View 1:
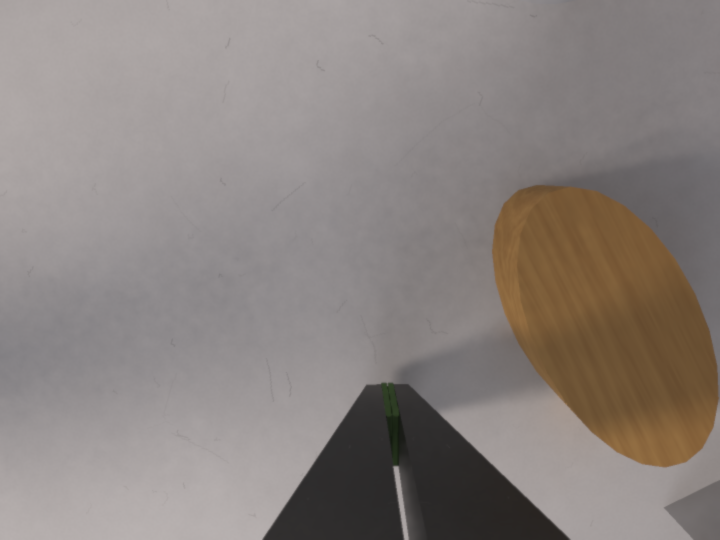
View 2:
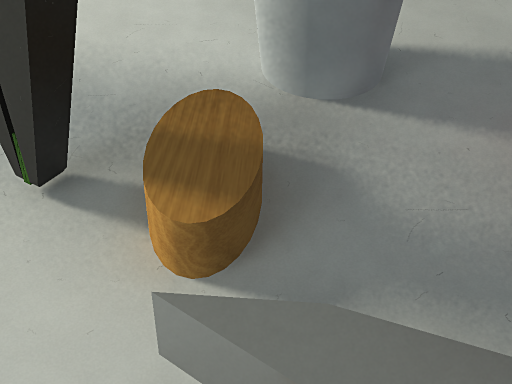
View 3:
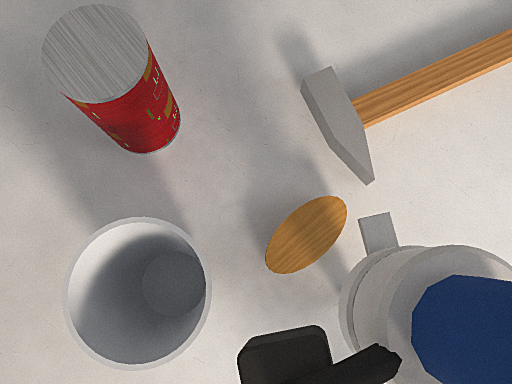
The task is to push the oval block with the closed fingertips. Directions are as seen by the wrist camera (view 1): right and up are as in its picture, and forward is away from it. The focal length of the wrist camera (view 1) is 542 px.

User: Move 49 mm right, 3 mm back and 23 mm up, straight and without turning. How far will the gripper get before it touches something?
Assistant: About 31 mm

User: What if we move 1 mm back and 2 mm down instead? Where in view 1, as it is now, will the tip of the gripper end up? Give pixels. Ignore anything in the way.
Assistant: (387, 414)

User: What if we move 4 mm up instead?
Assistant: (386, 393)

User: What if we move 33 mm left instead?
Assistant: (279, 405)
